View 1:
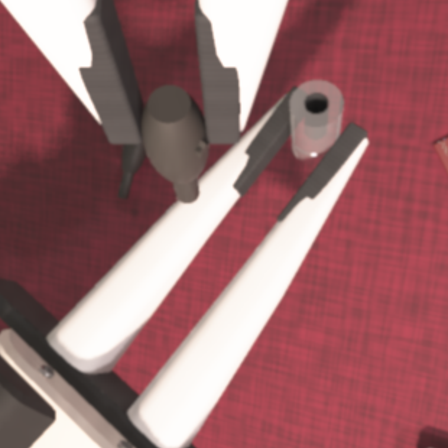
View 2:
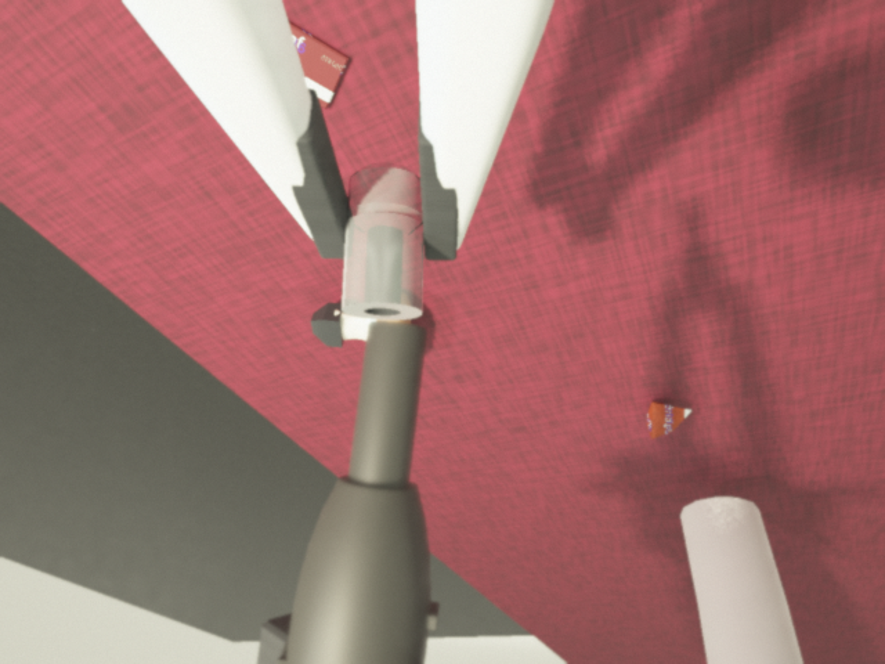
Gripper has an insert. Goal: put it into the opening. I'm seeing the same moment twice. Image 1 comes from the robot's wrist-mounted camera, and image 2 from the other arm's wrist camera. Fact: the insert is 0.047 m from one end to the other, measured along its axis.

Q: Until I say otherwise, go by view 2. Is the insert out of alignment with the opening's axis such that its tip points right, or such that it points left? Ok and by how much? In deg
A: 5.1 degrees right

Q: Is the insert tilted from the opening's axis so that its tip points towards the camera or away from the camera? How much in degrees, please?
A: 4.8 degrees towards

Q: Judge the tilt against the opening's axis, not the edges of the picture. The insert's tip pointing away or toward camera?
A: toward

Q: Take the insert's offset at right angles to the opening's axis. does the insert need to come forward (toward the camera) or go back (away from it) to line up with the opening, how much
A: back, 48 mm

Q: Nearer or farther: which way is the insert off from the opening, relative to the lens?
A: Nearer

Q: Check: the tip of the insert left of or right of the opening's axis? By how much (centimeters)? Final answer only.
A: 0.2 cm right

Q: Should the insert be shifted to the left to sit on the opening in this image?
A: Yes
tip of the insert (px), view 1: (188, 193)
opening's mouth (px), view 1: (316, 103)
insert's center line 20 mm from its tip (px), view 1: (181, 162)
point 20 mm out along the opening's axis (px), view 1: (317, 64)
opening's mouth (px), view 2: (382, 312)
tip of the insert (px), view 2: (398, 325)
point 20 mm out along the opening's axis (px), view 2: (378, 412)
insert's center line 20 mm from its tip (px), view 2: (374, 512)
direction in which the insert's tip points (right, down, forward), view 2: [0.11, -0.99, 0.11]
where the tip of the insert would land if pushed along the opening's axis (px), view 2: (401, 221)
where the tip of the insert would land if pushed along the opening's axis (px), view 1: (196, 208)

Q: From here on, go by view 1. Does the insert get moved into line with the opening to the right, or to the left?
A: right

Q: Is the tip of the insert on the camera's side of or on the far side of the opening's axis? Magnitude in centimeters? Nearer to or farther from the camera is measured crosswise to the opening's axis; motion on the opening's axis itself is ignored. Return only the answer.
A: 2.6 cm to the camera's side

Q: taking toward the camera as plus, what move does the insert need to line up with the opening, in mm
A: -26 mm
